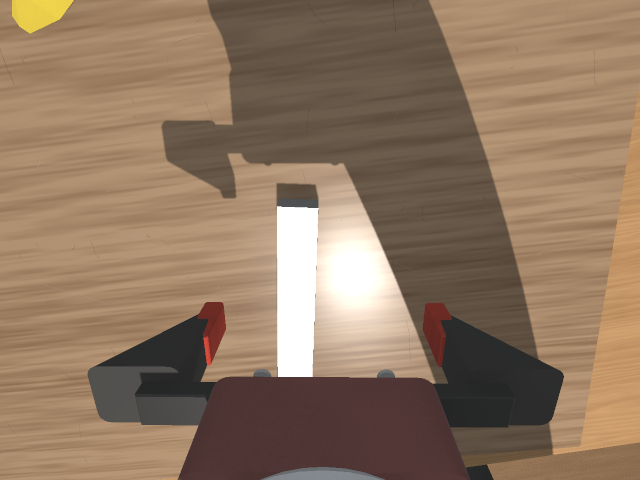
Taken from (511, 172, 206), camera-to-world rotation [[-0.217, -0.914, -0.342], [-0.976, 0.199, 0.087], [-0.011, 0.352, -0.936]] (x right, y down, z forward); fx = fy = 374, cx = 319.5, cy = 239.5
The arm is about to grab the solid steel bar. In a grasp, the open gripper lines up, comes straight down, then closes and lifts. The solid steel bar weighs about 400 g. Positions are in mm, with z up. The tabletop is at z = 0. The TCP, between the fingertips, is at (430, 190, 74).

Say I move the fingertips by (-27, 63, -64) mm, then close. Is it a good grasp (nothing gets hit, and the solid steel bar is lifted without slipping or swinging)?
No.

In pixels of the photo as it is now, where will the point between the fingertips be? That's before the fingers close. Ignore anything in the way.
(232, 315)

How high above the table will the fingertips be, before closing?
10 mm

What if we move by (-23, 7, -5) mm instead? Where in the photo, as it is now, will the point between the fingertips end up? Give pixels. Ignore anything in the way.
(320, 356)

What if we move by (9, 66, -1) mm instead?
(164, 325)

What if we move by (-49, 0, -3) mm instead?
(346, 403)

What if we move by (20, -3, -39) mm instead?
(320, 237)

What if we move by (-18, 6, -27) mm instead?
(319, 319)

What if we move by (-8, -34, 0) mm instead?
(410, 316)

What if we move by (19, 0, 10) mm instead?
(312, 286)
